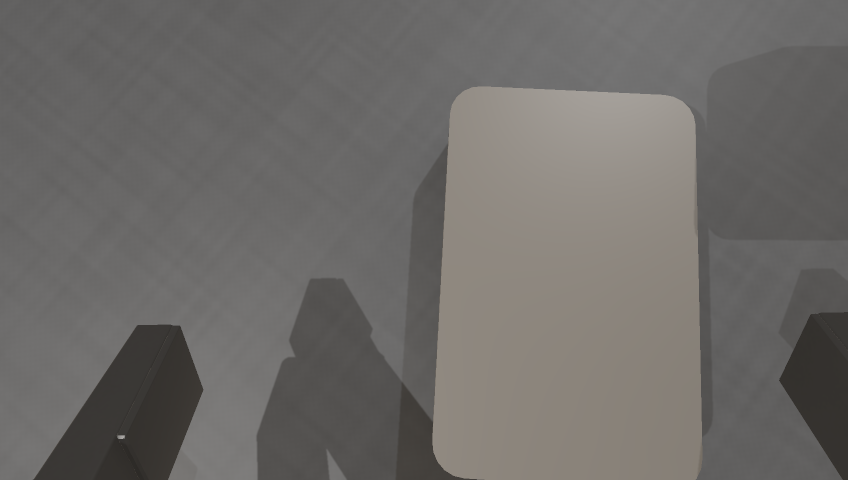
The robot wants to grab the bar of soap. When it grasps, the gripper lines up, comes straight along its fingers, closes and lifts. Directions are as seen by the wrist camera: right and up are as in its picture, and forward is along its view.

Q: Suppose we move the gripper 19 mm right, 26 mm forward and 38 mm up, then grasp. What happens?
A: It's held firmly, and lifts cleanly.

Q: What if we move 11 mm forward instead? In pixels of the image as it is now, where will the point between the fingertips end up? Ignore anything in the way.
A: (484, 342)

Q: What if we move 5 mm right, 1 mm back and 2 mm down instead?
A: (517, 367)

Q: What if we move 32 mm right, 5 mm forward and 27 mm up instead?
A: (654, 205)

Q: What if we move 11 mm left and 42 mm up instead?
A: (432, 122)
